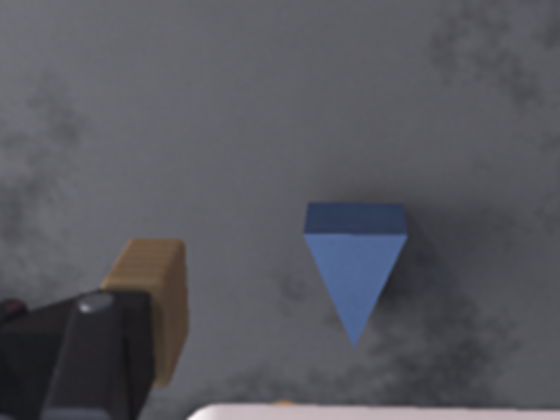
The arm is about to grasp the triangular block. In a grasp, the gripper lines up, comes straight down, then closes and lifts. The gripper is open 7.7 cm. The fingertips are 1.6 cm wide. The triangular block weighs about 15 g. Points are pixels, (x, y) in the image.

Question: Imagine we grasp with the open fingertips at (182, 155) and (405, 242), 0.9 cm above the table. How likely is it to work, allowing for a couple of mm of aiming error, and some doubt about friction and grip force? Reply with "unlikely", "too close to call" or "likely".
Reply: too close to call
